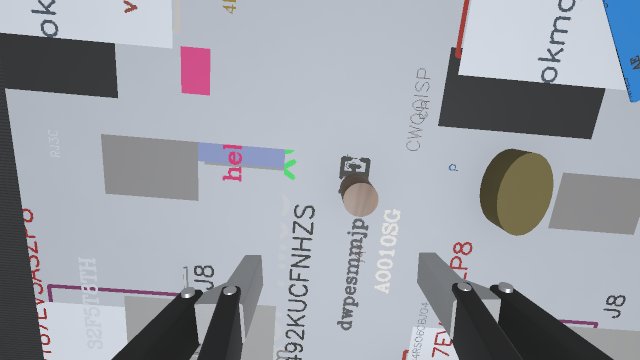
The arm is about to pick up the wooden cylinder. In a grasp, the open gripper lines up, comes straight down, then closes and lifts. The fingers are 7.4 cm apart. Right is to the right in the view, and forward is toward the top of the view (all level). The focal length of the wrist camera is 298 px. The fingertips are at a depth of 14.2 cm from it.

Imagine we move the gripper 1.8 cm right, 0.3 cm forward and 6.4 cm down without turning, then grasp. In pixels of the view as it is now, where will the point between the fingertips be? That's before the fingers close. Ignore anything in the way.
[359, 217]

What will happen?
The fingers miss it, and close on air.
